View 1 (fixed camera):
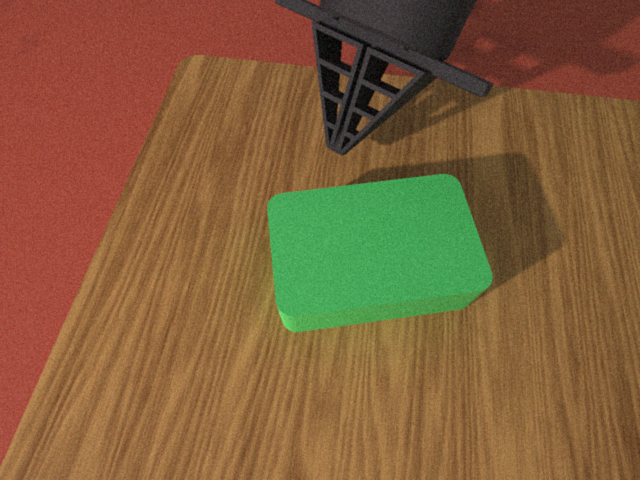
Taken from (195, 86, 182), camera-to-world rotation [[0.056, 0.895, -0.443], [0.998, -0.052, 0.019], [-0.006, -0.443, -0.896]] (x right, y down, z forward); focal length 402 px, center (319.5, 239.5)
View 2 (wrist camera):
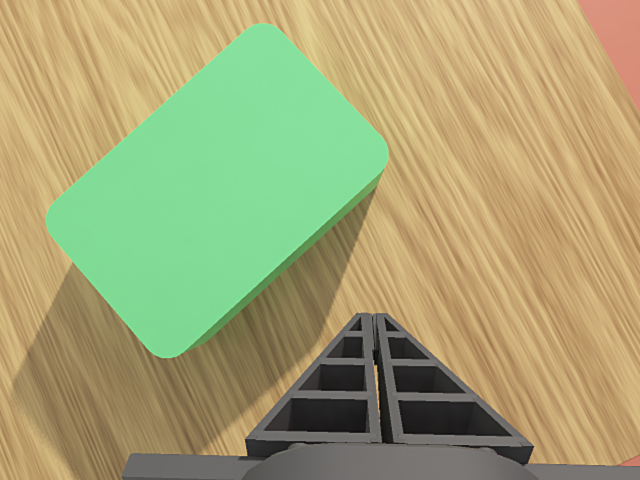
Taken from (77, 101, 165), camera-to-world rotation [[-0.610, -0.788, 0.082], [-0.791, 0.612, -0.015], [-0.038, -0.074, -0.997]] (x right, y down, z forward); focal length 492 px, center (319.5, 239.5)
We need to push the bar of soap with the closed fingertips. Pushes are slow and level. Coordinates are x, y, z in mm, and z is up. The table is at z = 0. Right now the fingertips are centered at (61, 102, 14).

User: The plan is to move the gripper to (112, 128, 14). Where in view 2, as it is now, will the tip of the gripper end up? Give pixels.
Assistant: (203, 242)

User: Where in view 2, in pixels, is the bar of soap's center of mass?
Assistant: (226, 194)

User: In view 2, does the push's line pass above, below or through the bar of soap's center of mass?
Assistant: Below it

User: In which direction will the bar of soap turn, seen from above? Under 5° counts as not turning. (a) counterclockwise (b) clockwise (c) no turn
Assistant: b
